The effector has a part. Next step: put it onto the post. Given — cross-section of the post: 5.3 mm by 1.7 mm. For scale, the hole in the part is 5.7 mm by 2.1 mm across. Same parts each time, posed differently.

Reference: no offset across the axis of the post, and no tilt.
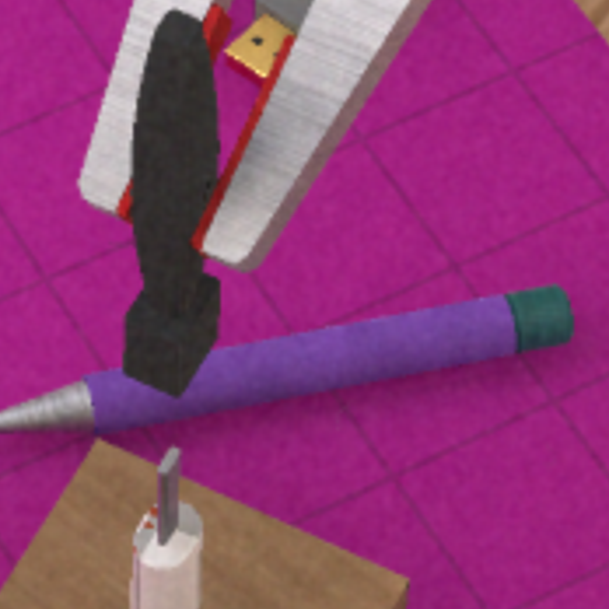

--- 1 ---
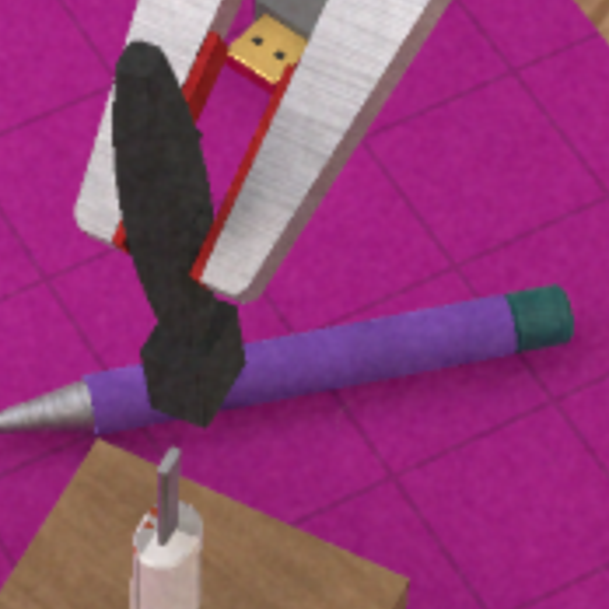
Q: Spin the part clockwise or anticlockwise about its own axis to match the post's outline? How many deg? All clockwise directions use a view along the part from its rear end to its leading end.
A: 0 degrees
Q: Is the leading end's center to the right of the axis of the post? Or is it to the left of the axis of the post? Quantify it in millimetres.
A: 4.1 mm right
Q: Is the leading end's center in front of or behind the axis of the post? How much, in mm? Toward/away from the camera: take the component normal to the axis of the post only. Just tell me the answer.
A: 6.4 mm in front
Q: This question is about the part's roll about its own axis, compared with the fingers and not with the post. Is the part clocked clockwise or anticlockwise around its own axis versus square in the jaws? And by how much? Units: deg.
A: 0 degrees
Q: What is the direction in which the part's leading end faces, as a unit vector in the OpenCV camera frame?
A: [0.12, 0.60, 0.79]

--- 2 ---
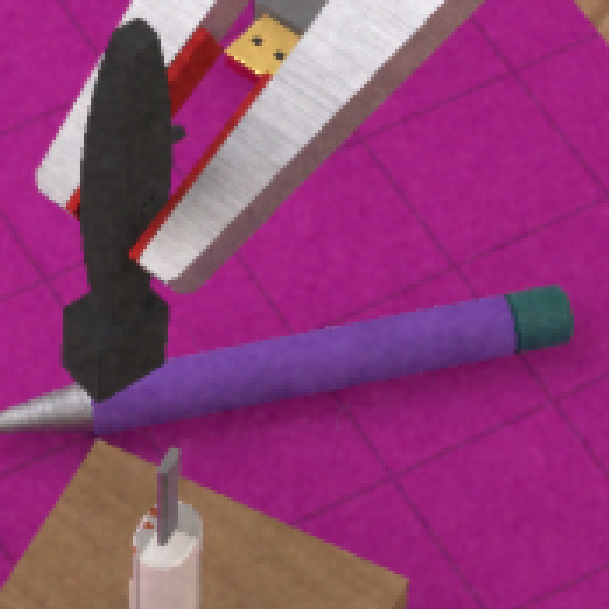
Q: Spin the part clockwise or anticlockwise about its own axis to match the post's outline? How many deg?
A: 24 degrees anticlockwise
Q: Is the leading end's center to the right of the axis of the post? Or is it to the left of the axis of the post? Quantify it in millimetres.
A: 8.7 mm left
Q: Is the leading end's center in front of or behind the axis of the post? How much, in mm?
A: 5.2 mm behind
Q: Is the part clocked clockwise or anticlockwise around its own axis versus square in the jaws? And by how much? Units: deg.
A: 10 degrees clockwise
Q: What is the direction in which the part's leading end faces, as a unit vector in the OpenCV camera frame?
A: [-0.04, 0.61, 0.79]

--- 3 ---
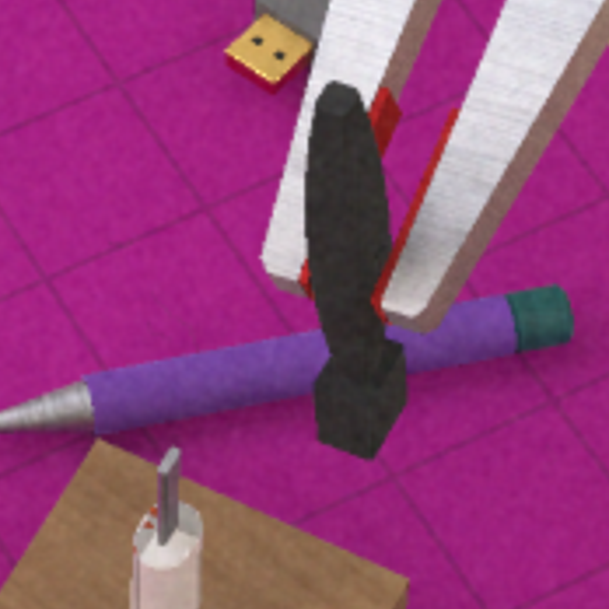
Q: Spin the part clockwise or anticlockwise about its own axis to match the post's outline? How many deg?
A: 0 degrees
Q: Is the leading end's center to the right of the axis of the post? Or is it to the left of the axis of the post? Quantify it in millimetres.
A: 29.5 mm right
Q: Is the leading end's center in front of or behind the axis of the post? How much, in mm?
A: 8.8 mm behind
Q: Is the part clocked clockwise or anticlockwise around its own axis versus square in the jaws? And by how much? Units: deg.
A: 1 degree clockwise
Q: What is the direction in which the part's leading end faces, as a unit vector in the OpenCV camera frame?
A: [0.09, 0.63, 0.77]

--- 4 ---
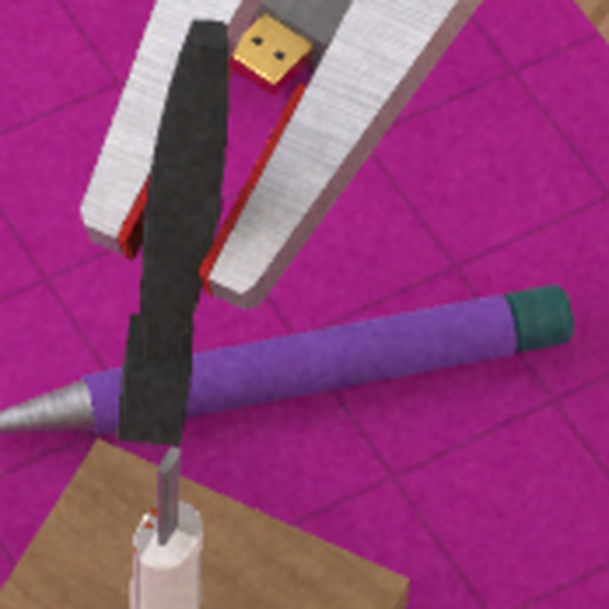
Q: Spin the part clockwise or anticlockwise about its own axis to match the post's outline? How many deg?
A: 25 degrees clockwise
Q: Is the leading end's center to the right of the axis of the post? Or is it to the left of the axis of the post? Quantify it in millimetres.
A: 3.0 mm left
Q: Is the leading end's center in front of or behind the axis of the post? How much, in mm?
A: 0.4 mm behind
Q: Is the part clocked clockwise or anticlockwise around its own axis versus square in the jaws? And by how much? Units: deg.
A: 25 degrees anticlockwise
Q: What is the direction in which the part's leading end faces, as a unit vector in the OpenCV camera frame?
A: [-0.10, 0.72, 0.69]

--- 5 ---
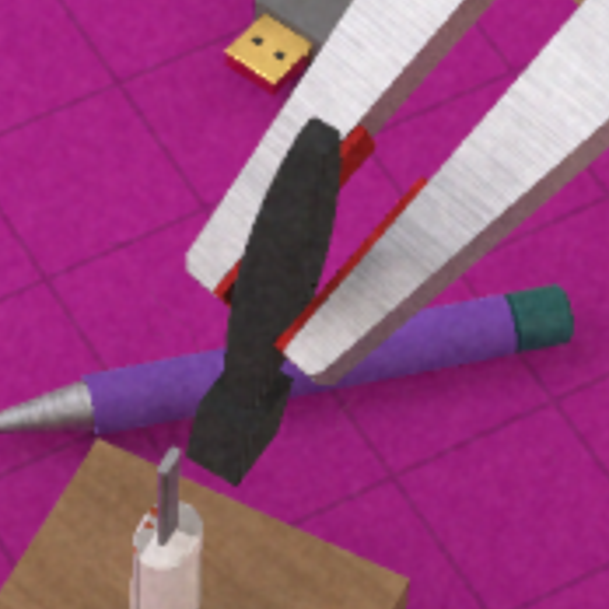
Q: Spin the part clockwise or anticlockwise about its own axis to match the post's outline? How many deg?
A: 4 degrees anticlockwise
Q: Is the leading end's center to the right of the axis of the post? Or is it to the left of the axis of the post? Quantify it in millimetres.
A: 9.5 mm right
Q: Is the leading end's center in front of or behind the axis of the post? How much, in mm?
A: 2.6 mm behind
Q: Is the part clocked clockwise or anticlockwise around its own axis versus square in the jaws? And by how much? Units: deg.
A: 13 degrees anticlockwise
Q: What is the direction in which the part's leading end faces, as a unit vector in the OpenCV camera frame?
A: [-0.13, 0.61, 0.78]

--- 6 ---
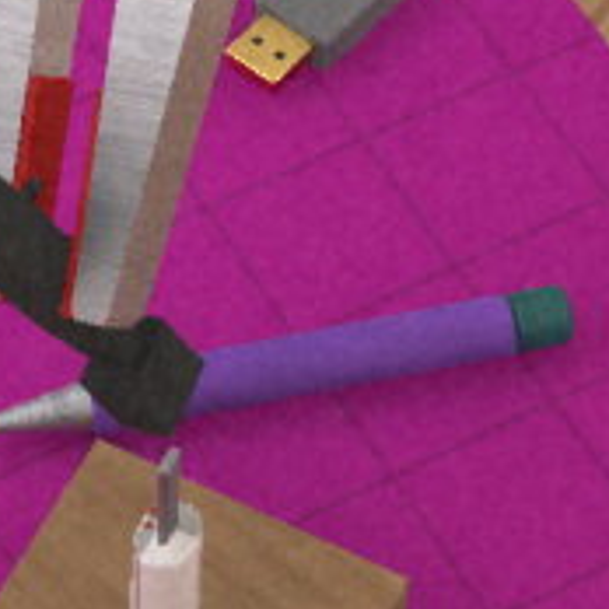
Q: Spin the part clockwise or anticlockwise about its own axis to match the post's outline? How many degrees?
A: 0 degrees
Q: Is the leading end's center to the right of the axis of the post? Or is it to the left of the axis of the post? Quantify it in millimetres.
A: 1.0 mm left
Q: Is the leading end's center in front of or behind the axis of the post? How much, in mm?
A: 2.1 mm in front
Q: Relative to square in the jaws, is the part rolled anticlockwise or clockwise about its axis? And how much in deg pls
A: 0 degrees
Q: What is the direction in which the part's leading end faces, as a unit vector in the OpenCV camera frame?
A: [0.45, 0.48, 0.75]
